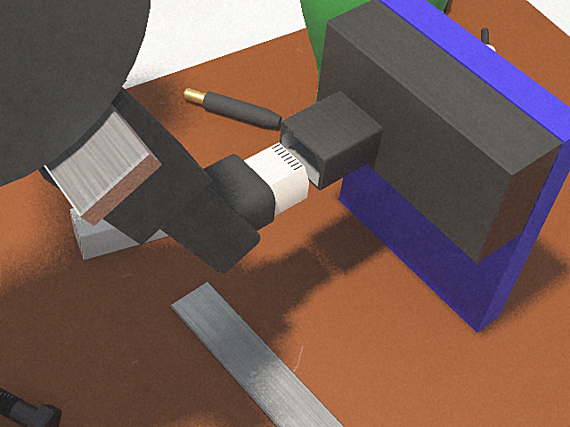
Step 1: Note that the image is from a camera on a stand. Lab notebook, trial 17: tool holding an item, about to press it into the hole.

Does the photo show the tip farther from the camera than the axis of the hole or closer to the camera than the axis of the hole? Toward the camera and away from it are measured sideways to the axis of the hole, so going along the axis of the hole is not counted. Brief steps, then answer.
Tip at [290, 167], hole at [300, 156]
Gap along the axis ≈ 3.8 mm
Pushed straight in, it lands at [299, 162]
Its miss has a component of 3.8 px farther from the camera
Scale that way ≈ 1.44 px/mm
Offset = 3.8 / 1.44 = 2.6 mm
Answer: Farther
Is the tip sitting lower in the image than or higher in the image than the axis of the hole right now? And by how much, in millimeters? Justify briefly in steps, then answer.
Tip at [290, 167], hole at [300, 156]
Gap along the axis ≈ 3.8 mm
Pushed straight in, it lands at [299, 162]
Its miss has a component of 5.1 px down in the image
Scale that way ≈ 3.01 px/mm
Offset = 5.1 / 3.01 = 1.7 mm
Answer: 1.7 mm lower
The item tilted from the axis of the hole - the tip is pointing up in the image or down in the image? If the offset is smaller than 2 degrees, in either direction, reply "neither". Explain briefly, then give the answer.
Tip at [290, 167]
20 mm back along its center line: [242, 193]
If it were straight, that would be at [242, 193]
The difference has a component of 0.5 px up in the image
At about 3.11 px/mm, that's 0.5 / 3.11 = 0.2 mm
Its rear end leans asin(0.2 / 20) = 1° that way, so its tip points down in the image
Answer: neither
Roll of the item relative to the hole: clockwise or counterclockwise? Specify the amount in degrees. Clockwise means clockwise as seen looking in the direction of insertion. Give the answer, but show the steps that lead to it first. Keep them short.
Across its tip, its midline runs from [272, 150] to [309, 184]
Matched to the hole, that would run from [272, 149] to [309, 185]
So it's rolled about 1° counterclockwise
Answer: 1 degree counterclockwise
